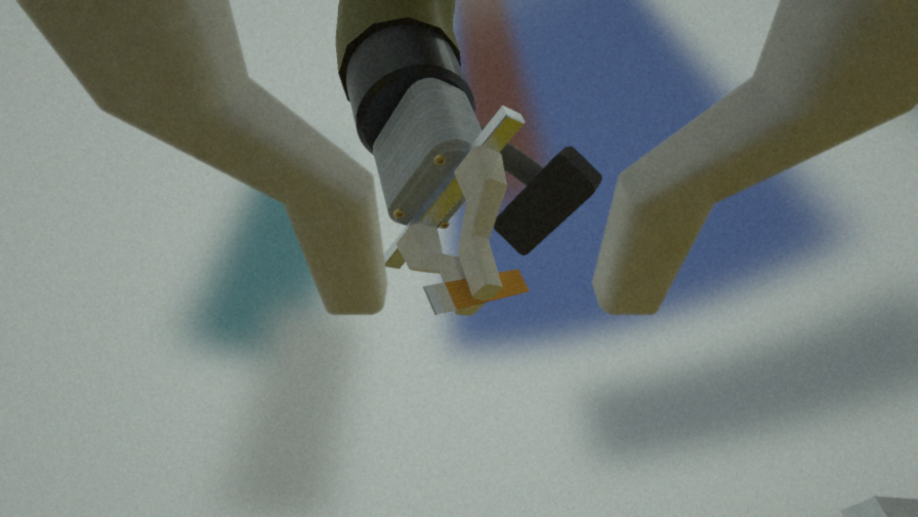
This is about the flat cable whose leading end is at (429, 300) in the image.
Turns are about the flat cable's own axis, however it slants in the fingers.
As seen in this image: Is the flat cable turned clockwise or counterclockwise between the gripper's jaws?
Clockwise
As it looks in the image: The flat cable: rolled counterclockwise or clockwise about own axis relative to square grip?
Clockwise
